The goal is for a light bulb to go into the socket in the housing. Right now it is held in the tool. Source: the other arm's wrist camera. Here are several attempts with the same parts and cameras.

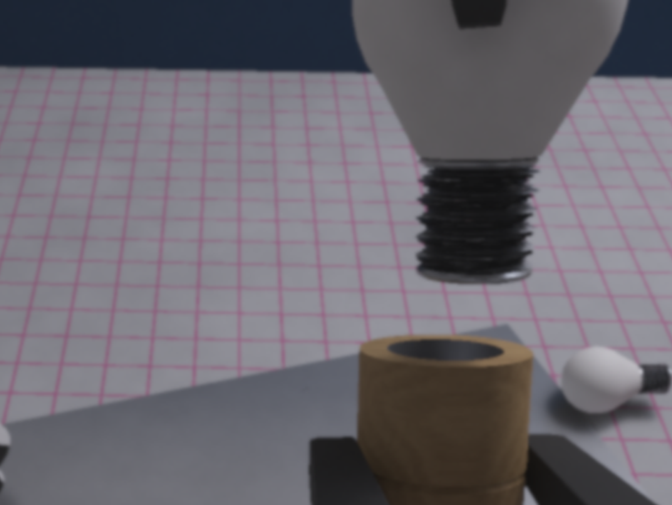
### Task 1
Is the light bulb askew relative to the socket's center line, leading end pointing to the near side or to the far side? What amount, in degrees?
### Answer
Far side, 3°

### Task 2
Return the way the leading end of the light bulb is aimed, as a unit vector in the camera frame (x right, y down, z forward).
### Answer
[0.02, 0.96, 0.28]

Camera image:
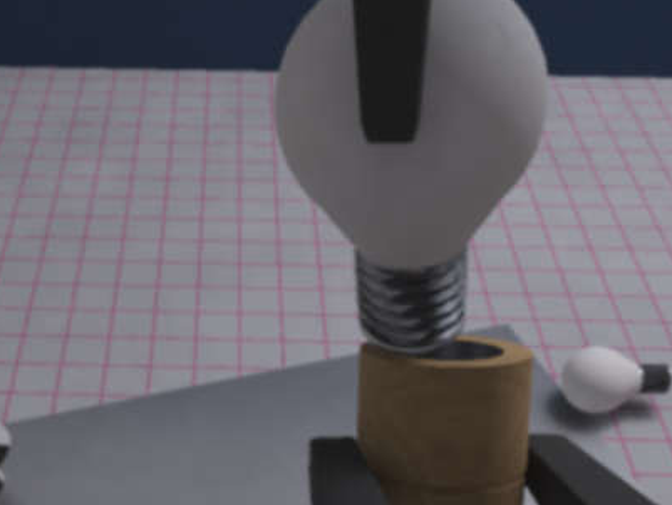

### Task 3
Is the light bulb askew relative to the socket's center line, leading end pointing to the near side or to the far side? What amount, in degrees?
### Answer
Far side, 31°

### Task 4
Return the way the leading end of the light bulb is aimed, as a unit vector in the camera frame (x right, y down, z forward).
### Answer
[0.15, 0.72, 0.68]

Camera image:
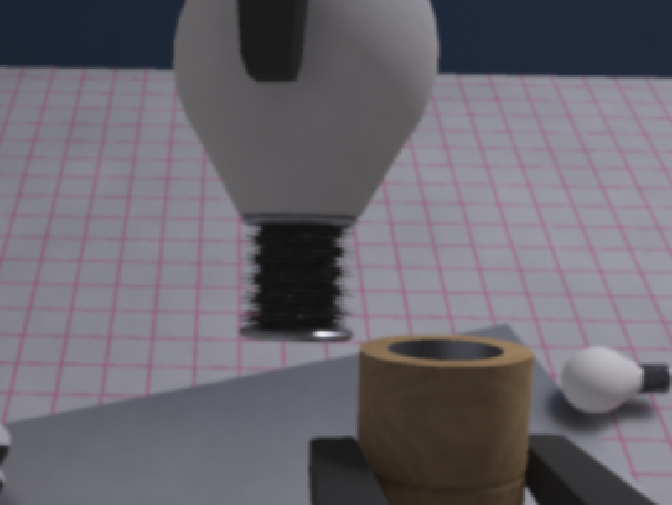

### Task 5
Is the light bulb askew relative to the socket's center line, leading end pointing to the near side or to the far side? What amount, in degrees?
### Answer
Near side, 6°

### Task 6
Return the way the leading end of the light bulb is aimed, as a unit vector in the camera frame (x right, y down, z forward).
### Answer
[-0.02, 0.99, 0.12]

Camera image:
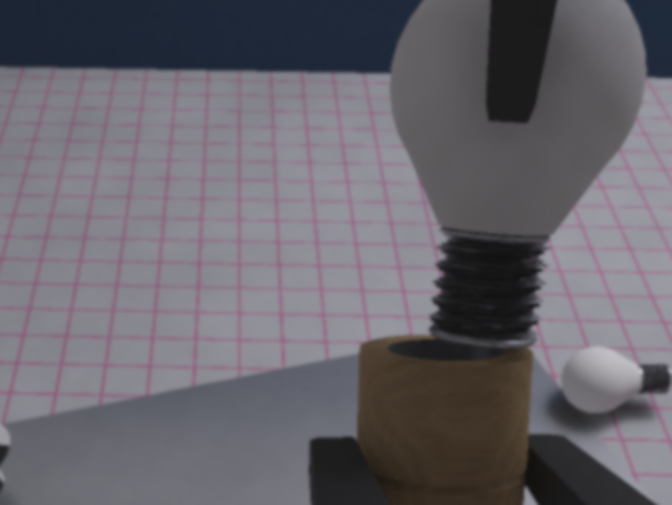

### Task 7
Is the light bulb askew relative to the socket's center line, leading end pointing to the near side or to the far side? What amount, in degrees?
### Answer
0°

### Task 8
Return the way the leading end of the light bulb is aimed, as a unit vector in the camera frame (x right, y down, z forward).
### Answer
[-0.06, 0.97, 0.25]

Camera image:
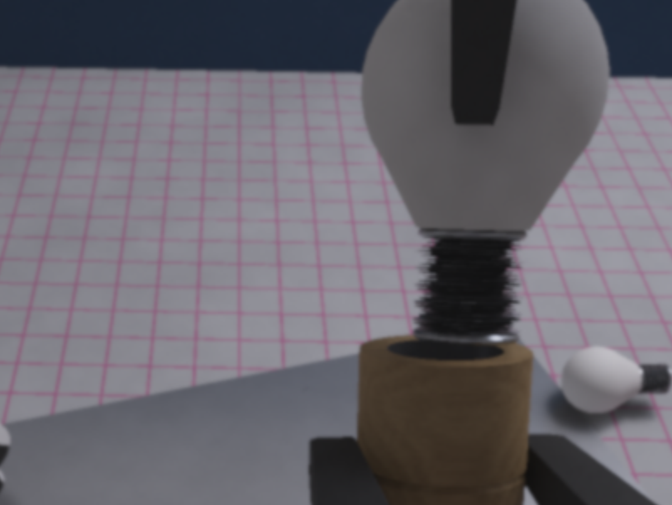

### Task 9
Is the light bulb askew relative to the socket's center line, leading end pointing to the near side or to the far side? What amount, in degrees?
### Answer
Near side, 4°

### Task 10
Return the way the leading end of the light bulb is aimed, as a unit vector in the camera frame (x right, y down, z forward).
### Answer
[-0.03, 0.99, 0.16]

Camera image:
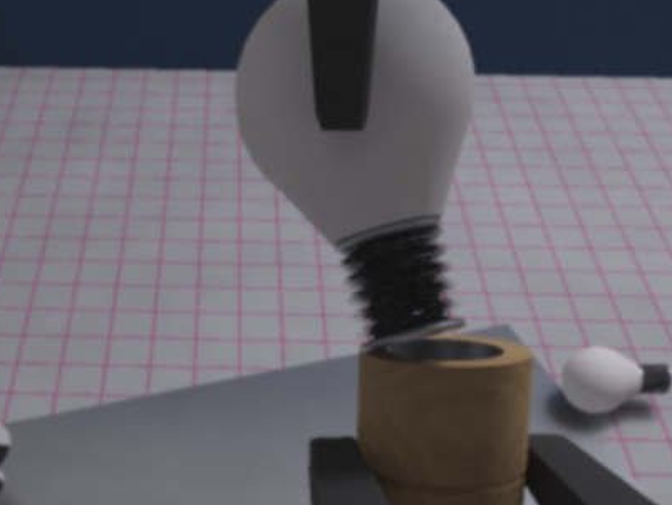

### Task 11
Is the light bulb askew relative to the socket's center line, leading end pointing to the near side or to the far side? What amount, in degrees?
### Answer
Near side, 11°

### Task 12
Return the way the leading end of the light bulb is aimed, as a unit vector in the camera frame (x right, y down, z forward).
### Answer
[0.24, 0.97, -0.01]

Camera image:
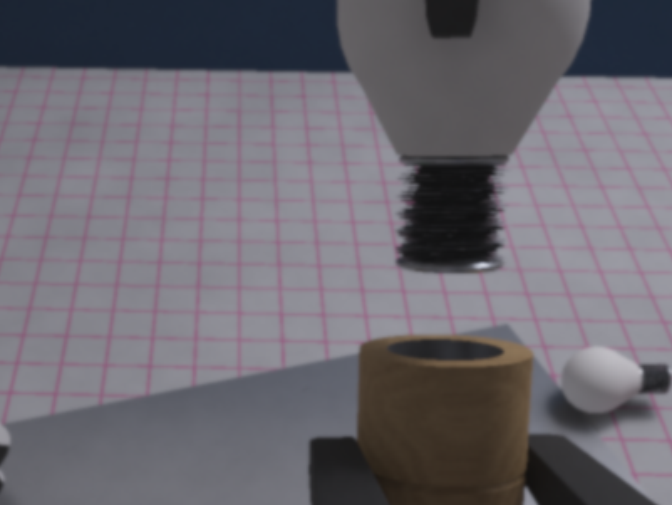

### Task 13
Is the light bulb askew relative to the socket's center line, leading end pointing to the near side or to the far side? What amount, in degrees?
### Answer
0°

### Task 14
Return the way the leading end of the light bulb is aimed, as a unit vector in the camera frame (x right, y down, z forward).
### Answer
[0.01, 0.97, 0.23]

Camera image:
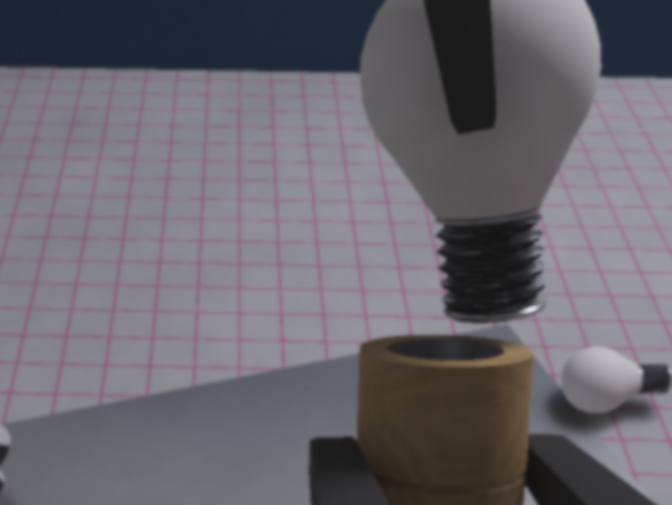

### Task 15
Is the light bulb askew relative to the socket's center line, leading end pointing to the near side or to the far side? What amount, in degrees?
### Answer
Far side, 6°

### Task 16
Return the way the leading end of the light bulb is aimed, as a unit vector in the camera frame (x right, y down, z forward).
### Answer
[0.15, 0.94, 0.29]
